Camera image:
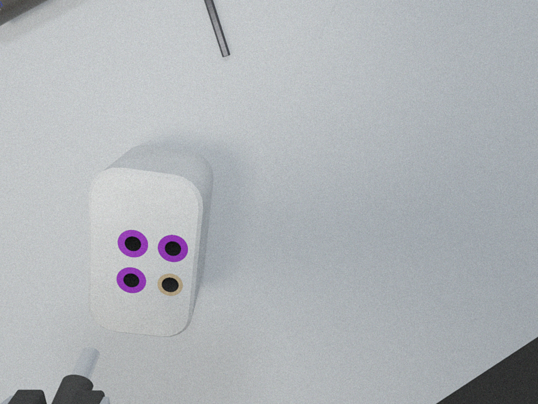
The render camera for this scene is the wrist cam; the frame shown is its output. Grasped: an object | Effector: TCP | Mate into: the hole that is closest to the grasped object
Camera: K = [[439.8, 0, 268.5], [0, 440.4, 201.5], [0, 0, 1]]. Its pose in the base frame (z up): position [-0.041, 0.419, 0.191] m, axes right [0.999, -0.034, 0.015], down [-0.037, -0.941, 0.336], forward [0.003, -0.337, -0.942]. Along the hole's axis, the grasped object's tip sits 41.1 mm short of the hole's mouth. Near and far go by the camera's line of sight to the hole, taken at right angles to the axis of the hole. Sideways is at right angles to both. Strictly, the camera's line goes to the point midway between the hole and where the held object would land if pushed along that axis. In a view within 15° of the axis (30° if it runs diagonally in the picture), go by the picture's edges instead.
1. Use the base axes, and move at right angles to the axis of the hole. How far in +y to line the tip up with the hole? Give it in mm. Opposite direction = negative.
1

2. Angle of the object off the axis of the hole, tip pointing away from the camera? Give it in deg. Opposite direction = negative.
-14

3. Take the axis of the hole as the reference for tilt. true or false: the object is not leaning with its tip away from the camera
true

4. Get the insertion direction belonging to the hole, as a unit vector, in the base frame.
[0.00, 0.00, -1.00]

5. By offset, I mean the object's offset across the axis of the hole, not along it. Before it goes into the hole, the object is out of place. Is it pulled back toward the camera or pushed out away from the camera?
Pushed out

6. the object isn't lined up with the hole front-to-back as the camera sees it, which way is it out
back, away from the camera

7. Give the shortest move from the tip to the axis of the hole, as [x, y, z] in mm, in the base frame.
[0.6, 0.5, 0.0]
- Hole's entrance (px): (131, 280)
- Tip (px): (91, 350)
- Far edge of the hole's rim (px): (127, 286)
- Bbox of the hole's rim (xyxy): [123, 273, 139, 287]
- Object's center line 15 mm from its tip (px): (72, 397)
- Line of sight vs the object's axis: 56°
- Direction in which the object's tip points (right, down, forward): [0.02, -0.57, 0.82]
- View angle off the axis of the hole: 33°
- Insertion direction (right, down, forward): [-0.02, -0.34, 0.94]
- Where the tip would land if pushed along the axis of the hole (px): (130, 281)
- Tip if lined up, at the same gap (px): (93, 349)
